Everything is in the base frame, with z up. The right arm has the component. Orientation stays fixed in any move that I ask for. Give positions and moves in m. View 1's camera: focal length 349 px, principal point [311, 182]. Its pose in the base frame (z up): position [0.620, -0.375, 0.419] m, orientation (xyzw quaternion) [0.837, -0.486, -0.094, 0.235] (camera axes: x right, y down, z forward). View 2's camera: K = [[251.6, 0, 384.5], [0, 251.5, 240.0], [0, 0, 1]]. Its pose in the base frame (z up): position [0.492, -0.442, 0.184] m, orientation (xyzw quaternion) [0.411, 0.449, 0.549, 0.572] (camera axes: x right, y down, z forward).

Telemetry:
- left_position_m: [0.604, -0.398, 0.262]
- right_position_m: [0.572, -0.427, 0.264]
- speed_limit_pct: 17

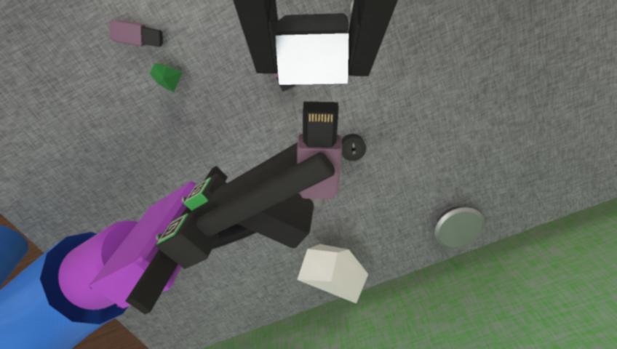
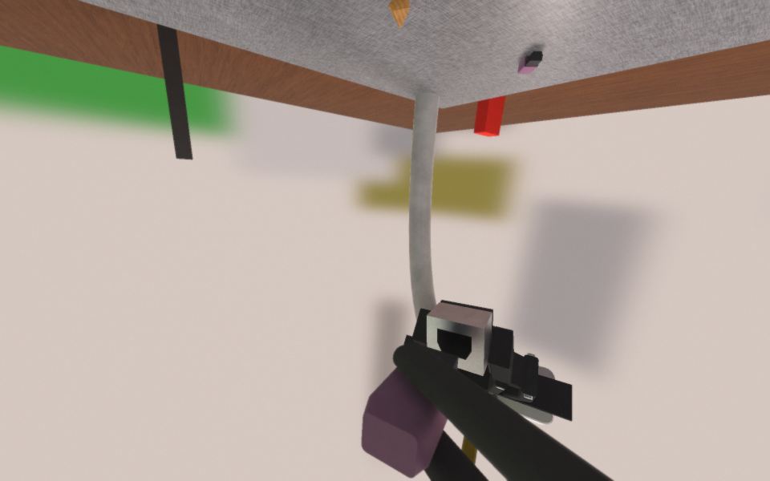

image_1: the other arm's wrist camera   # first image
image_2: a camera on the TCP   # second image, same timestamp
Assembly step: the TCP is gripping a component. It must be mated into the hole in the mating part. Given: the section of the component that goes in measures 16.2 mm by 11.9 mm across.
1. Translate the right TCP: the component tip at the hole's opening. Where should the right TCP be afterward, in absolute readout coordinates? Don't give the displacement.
[0.582, -0.418, 0.261]
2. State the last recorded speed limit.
17%
